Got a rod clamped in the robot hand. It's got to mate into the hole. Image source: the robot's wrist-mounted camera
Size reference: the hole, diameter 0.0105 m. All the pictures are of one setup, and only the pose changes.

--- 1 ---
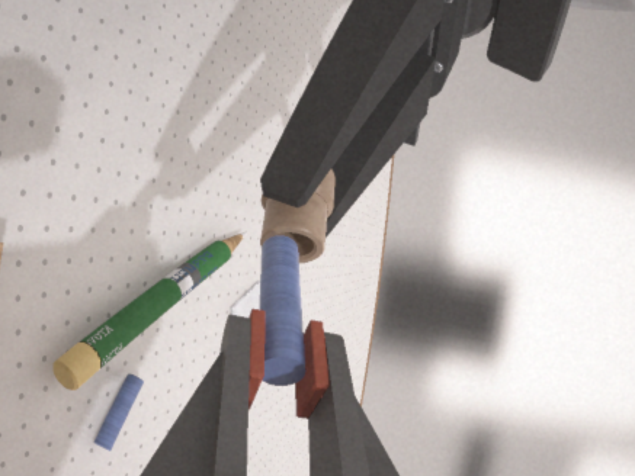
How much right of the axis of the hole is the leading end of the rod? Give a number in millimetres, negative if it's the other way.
-3

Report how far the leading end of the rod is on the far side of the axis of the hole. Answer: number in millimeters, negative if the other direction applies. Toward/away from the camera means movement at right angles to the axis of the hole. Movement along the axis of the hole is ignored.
-7

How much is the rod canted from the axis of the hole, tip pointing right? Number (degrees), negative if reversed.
-5.3

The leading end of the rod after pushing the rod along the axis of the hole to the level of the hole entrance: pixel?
x=282, y=227

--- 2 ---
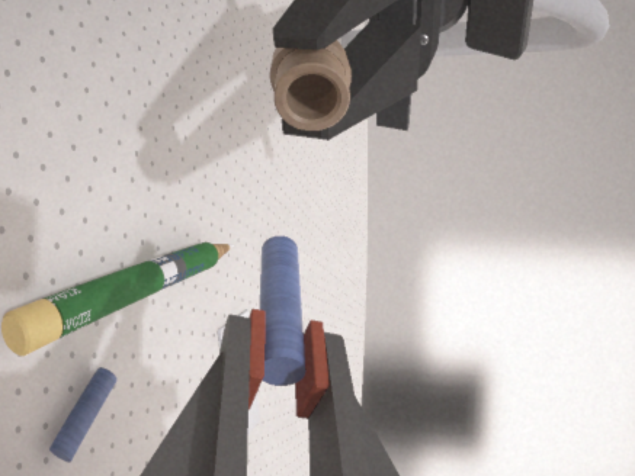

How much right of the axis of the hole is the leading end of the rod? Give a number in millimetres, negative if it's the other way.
-6

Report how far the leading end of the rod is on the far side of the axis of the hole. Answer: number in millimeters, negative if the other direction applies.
29

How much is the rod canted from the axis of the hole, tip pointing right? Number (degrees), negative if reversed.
-2.5

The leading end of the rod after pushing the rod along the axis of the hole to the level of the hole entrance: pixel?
x=281, y=210

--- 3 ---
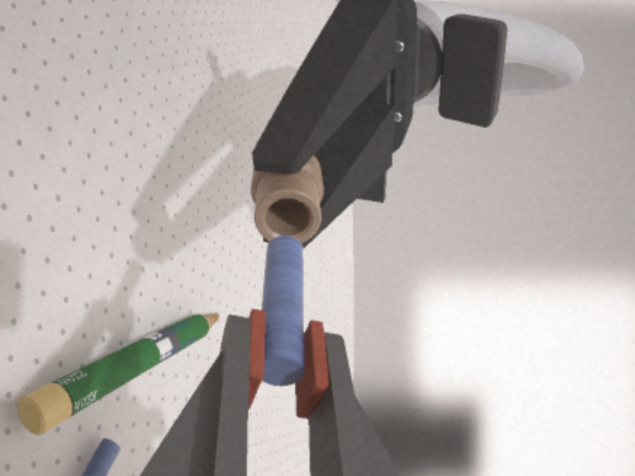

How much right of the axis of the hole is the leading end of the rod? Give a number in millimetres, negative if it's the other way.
-1

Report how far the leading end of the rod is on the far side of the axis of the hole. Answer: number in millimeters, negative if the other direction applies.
2

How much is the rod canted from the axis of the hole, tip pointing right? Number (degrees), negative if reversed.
1.7

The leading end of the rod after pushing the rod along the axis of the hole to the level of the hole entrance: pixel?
x=284, y=226

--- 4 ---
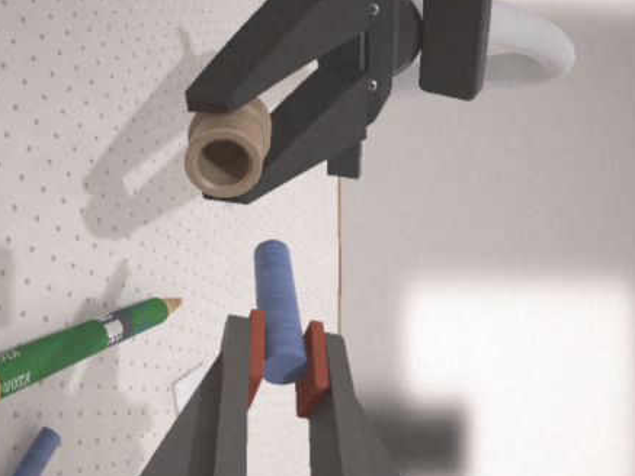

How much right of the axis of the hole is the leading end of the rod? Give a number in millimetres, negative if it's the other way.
12

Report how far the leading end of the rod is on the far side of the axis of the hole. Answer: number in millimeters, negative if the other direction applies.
20

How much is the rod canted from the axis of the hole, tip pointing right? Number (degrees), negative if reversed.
-3.4

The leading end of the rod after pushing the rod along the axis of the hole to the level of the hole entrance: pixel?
x=271, y=248

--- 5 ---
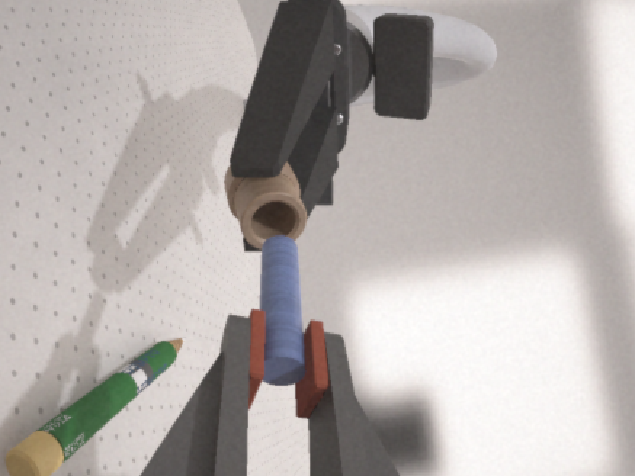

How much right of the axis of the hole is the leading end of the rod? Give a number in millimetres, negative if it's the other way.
-1

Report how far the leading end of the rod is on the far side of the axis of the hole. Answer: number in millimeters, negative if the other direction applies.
2

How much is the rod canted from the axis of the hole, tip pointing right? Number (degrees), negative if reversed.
11.2

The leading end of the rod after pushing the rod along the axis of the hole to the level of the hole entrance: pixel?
x=273, y=232

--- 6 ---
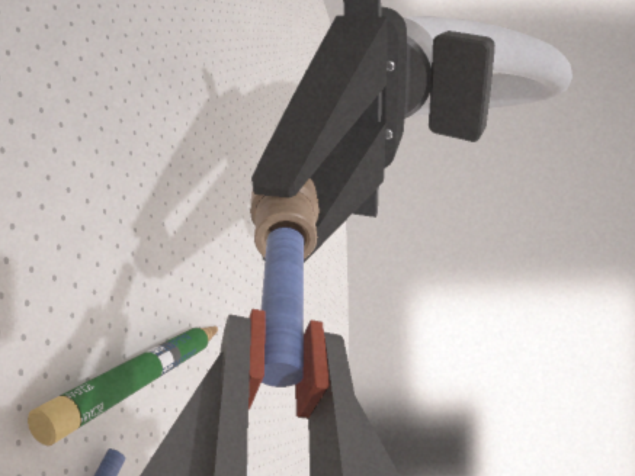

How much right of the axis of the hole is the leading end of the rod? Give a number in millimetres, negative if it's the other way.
0

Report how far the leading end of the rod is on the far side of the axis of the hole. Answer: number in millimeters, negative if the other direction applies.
-8

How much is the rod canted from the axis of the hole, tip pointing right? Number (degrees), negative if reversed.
3.4

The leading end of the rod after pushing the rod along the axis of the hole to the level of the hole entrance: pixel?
x=284, y=212

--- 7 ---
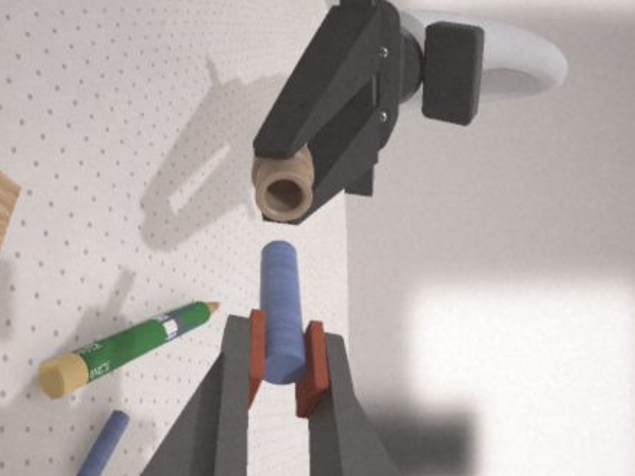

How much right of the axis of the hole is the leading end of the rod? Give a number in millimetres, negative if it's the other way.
-2

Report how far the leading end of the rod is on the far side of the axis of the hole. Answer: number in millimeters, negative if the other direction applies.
-1

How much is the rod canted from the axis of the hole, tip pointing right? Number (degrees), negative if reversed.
-0.4

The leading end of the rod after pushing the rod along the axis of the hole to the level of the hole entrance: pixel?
x=277, y=194

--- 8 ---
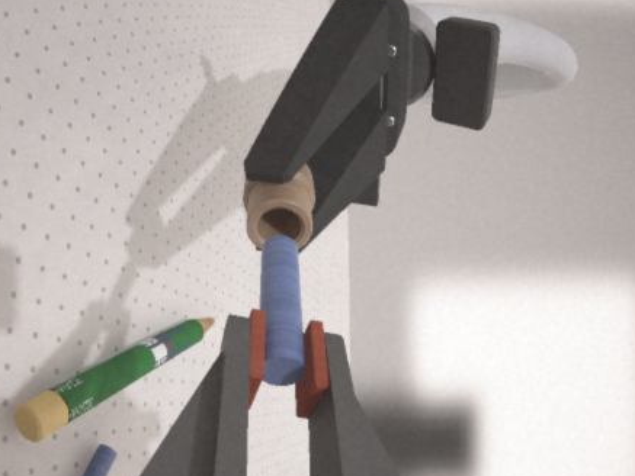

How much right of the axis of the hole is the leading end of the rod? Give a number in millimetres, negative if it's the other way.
0

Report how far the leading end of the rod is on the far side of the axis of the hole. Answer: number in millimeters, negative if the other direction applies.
0

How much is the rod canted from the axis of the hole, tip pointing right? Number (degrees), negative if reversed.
0.0

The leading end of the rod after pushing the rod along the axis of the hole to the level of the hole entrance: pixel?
x=279, y=228
